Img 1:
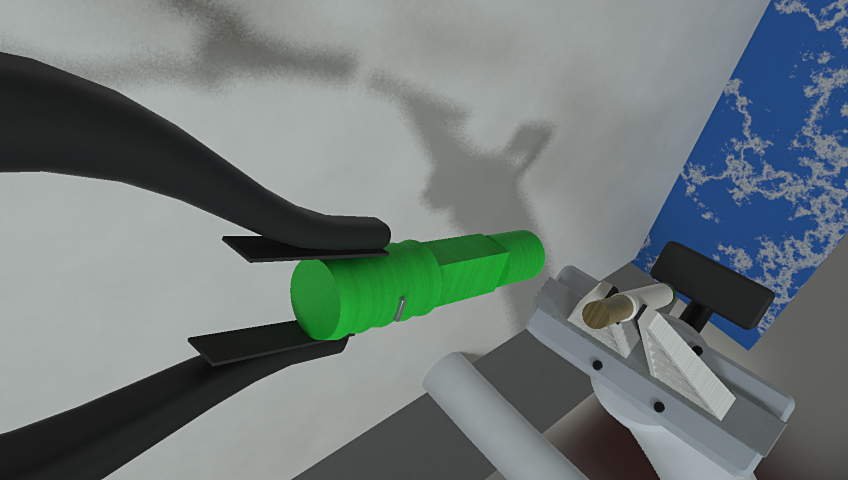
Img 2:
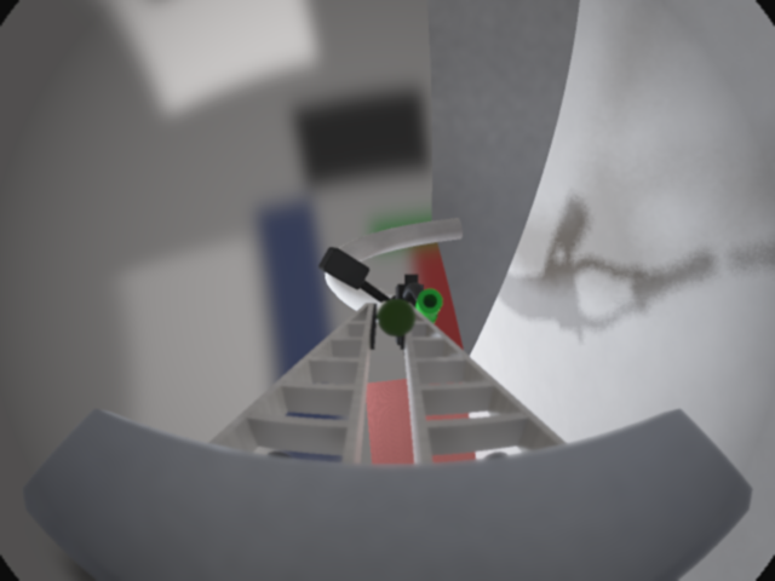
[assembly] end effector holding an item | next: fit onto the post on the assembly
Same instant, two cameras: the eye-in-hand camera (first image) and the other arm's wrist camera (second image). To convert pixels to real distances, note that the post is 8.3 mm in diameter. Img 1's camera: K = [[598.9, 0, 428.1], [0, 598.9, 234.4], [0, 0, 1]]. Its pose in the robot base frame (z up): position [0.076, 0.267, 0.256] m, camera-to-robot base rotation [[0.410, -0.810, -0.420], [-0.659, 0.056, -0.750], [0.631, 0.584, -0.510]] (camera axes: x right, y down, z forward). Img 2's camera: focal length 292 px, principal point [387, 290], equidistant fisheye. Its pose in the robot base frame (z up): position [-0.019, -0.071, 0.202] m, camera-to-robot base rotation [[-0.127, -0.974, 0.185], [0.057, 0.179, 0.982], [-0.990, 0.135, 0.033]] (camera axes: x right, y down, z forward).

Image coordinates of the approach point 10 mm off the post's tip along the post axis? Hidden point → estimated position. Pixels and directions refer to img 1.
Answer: [585, 318]

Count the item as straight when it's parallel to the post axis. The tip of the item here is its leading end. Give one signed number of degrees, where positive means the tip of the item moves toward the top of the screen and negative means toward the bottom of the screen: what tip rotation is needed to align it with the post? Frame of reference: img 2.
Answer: -11

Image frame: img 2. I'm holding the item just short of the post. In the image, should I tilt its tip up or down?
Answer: Down

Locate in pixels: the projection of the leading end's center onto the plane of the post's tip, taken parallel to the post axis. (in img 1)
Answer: [527, 254]

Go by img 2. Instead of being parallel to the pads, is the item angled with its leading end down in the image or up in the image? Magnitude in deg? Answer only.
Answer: 10° up

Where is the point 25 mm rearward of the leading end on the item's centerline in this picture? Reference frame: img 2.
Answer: [427, 307]

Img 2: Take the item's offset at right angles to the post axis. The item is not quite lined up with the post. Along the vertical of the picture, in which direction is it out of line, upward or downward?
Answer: Upward

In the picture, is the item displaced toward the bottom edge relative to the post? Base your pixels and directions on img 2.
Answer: No

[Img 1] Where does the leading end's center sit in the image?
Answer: [524, 254]

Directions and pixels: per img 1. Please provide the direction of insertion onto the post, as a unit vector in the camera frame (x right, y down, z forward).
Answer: [0.54, 0.02, 0.84]

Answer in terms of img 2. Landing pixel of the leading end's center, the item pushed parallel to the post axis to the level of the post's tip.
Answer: [431, 300]

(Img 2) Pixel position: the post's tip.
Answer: [384, 309]

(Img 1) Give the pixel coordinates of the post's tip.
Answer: [595, 315]

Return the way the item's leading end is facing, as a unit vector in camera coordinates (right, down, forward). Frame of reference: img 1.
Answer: [0.68, -0.10, 0.72]

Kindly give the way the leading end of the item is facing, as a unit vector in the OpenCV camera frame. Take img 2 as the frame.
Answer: [-0.07, -0.23, -0.97]

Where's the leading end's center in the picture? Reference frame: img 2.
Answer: [430, 300]

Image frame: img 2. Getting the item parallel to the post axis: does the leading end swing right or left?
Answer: Right

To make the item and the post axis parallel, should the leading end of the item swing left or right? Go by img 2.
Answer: Right

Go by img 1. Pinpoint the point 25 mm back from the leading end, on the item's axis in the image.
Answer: [474, 265]

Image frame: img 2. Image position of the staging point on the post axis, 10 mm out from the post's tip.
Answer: [384, 309]

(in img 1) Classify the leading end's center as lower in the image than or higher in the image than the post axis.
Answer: Higher

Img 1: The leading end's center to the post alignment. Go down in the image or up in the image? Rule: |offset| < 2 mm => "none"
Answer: Down

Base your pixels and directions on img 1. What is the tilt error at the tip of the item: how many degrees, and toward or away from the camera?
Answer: 12° toward the camera

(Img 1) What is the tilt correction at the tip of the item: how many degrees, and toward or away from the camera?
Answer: 12° away from the camera
